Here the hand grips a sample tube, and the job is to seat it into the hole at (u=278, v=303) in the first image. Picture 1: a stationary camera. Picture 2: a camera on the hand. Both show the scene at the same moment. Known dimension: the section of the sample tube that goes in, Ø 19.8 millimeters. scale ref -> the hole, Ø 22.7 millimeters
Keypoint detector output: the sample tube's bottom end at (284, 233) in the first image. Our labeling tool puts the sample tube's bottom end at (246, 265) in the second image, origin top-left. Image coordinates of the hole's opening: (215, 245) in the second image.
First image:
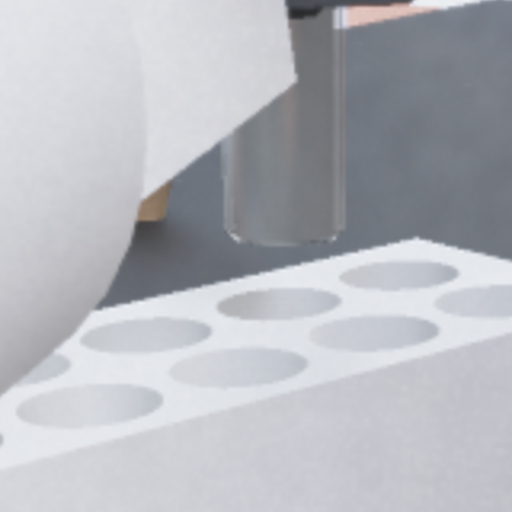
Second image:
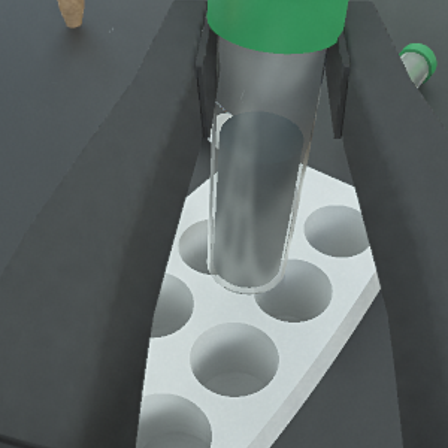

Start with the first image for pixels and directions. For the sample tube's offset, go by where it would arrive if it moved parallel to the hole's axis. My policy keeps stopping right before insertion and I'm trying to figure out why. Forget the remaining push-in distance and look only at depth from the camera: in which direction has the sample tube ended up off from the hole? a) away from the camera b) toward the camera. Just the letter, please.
b
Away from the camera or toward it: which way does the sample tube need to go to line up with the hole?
away
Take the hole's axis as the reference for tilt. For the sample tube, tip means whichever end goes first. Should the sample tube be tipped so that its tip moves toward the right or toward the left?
Its tip should move toward the right.
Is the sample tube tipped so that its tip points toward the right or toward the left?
Its tip points toward the left.
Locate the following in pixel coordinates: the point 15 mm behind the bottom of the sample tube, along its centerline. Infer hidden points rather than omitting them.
(283, 143)
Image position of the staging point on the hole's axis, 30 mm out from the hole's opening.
(266, 135)
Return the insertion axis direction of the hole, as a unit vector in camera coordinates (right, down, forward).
[0.03, 0.92, 0.39]
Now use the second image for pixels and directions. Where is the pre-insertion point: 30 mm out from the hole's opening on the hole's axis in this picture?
(212, 176)
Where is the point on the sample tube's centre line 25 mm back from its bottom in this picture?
(254, 198)
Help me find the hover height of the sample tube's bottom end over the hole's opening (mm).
18
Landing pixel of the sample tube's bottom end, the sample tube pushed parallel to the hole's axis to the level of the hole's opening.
(245, 301)
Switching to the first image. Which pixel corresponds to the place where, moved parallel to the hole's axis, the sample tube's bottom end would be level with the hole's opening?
(291, 336)
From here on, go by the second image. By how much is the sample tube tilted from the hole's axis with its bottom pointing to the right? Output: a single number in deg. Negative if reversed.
-3.2
